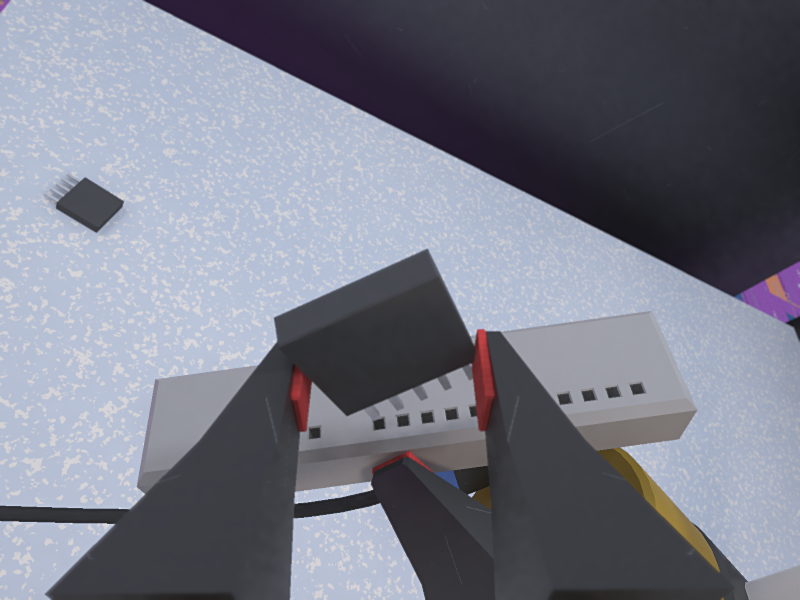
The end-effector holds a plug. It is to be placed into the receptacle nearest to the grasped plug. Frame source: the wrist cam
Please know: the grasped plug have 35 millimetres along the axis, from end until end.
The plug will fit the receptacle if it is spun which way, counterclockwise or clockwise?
clockwise

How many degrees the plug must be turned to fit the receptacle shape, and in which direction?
8.9° clockwise

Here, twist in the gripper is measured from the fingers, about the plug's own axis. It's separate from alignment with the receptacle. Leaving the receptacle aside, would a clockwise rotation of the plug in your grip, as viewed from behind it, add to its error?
No

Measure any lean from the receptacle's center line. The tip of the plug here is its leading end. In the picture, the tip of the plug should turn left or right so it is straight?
left

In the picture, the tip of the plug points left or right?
right

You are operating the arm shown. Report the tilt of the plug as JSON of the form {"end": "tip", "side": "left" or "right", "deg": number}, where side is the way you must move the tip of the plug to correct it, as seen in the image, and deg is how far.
{"end": "tip", "side": "left", "deg": 14.4}
